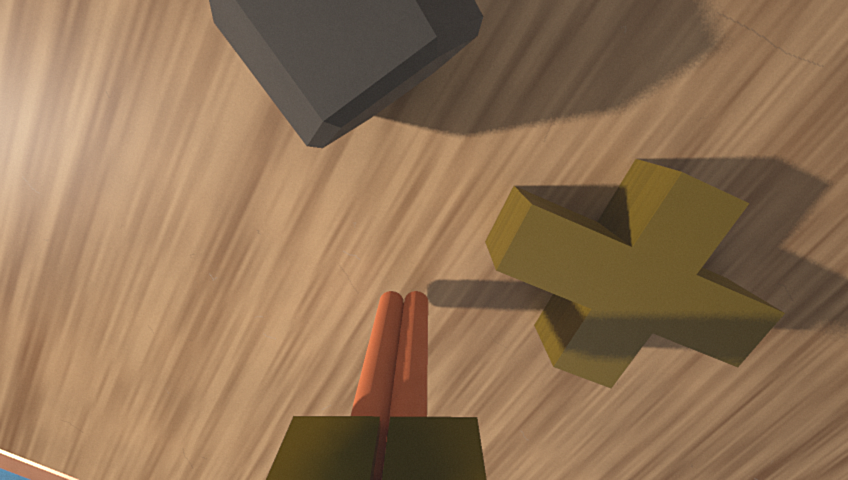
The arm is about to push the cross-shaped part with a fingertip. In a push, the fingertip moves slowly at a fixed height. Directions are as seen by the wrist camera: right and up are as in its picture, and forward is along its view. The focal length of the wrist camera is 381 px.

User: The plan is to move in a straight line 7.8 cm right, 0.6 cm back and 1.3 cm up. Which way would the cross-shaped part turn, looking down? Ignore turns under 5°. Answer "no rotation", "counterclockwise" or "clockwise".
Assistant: no rotation

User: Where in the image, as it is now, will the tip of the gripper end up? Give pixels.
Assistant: (620, 272)

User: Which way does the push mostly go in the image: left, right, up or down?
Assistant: right

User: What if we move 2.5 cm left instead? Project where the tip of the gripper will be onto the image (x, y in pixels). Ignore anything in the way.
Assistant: (338, 304)

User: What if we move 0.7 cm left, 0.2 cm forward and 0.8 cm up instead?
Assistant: (386, 283)

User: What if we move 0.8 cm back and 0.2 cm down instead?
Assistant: (403, 314)

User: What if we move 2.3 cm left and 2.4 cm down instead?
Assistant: (344, 367)
